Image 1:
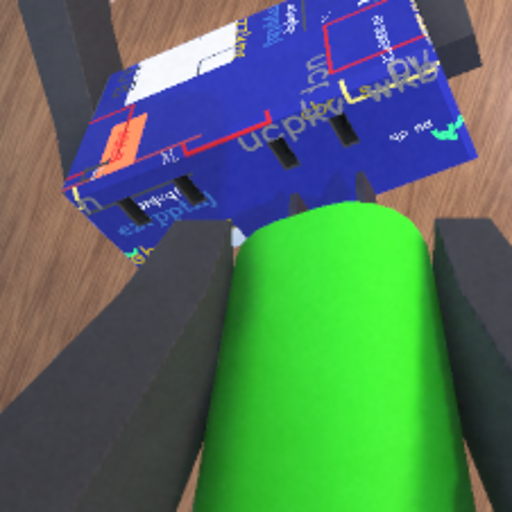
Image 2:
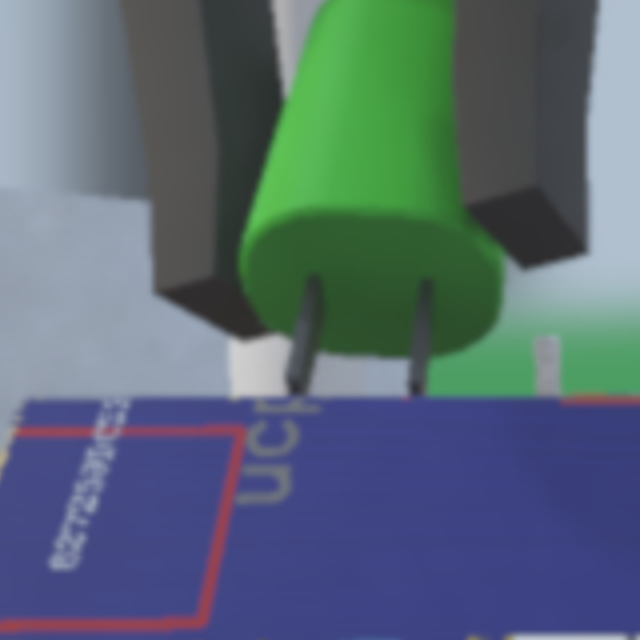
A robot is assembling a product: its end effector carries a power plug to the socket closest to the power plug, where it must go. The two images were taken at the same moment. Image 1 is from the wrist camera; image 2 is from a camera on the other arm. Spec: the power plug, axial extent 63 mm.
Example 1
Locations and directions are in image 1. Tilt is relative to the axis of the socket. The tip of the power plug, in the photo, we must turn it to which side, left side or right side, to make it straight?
left
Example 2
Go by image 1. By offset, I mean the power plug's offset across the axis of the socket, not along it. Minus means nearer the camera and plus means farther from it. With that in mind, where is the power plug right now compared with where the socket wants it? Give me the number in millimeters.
+4 mm
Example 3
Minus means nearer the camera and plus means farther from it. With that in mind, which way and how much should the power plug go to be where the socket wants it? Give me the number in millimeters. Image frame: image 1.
-4 mm
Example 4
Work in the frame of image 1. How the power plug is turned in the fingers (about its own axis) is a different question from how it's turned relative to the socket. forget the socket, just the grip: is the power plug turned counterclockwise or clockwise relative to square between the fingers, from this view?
counterclockwise
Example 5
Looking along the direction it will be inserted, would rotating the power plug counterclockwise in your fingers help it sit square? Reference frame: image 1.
No
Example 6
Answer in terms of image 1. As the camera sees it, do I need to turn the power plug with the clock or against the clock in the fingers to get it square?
with
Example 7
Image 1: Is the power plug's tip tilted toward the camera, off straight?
No.
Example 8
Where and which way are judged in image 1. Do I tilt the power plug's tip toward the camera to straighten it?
Yes.
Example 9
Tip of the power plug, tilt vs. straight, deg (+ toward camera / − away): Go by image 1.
-2°
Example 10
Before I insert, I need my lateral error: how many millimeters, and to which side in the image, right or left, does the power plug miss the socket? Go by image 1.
3 mm, right
